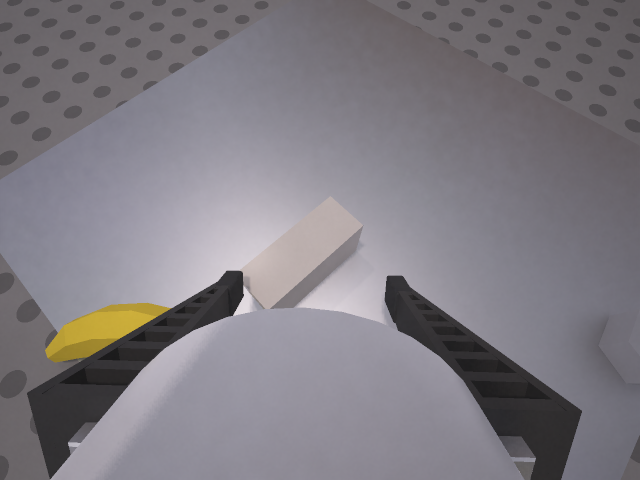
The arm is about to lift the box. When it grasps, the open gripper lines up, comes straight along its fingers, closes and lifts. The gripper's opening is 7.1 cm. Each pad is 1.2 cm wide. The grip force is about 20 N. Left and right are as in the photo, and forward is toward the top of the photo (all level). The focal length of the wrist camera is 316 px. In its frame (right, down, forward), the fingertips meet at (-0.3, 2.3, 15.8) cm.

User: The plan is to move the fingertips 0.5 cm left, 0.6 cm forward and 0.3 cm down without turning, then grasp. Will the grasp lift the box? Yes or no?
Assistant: No

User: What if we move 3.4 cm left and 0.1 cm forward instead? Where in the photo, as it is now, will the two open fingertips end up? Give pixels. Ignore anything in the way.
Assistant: (176, 281) and (318, 286)

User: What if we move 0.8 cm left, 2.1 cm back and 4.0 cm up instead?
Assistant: (192, 309) and (390, 315)

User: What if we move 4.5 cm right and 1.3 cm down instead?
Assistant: (332, 291) and (464, 295)

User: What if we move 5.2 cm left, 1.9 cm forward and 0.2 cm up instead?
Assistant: (145, 247) and (282, 252)

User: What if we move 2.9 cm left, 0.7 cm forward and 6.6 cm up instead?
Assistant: (111, 202) and (333, 209)

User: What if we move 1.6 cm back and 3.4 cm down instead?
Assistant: (253, 327) and (376, 331)
